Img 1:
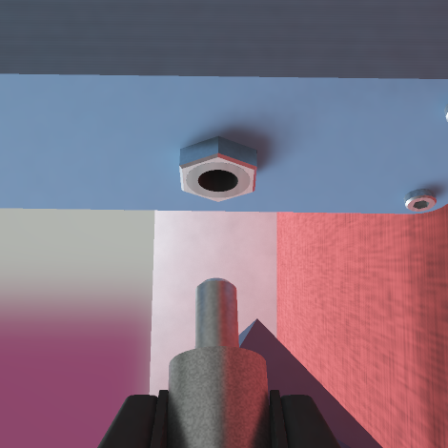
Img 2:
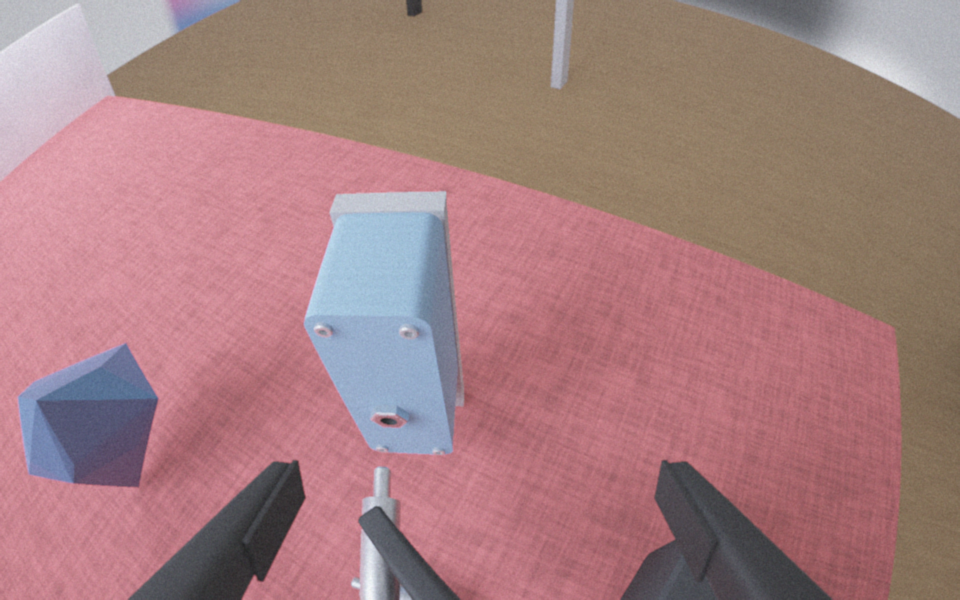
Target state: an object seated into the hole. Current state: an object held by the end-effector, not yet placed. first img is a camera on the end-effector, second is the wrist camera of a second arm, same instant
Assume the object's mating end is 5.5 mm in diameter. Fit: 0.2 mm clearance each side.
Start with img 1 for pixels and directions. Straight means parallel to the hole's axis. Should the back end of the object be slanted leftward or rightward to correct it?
It should be slanted leftward.

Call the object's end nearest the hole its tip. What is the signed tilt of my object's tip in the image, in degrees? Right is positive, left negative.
-2°

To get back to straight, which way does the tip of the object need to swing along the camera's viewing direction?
Toward the camera

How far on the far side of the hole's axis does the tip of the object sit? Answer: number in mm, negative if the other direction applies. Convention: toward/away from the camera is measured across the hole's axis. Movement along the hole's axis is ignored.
0.0
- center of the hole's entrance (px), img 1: (218, 180)
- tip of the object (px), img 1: (215, 284)
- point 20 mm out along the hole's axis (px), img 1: (215, 308)
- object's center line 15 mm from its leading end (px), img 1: (218, 398)
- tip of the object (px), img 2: (382, 468)
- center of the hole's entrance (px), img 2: (388, 421)
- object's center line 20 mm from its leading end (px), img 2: (381, 529)
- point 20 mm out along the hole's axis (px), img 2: (381, 477)
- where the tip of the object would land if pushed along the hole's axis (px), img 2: (388, 421)
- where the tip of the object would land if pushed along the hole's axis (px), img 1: (218, 180)
